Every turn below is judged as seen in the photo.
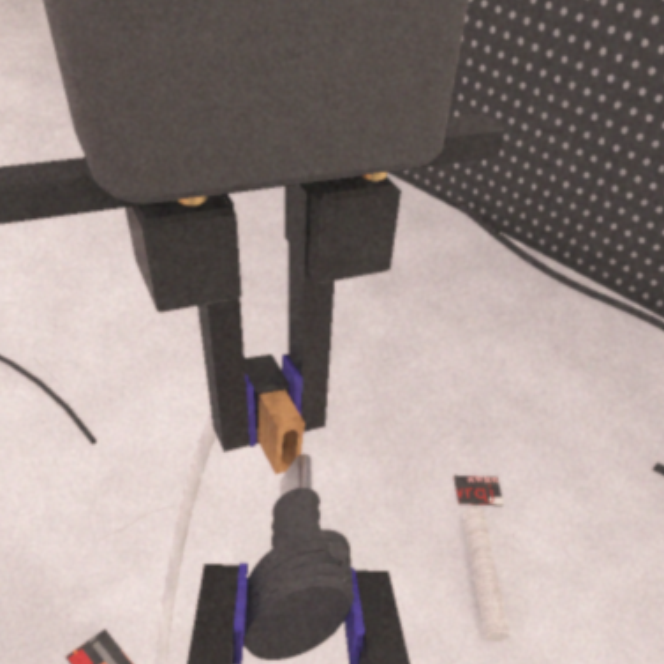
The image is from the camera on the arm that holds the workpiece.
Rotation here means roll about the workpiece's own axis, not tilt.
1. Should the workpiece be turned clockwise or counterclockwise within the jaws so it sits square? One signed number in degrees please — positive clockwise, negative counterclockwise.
-23
